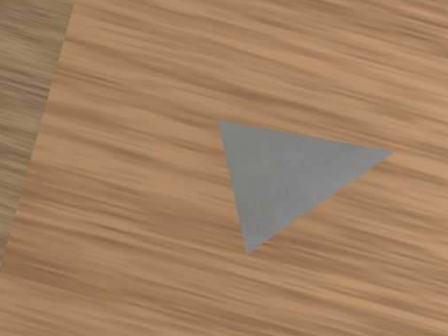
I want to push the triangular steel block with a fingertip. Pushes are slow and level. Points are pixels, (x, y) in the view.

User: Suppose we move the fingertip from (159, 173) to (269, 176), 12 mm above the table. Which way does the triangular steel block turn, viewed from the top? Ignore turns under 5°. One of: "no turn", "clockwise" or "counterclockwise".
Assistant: no turn
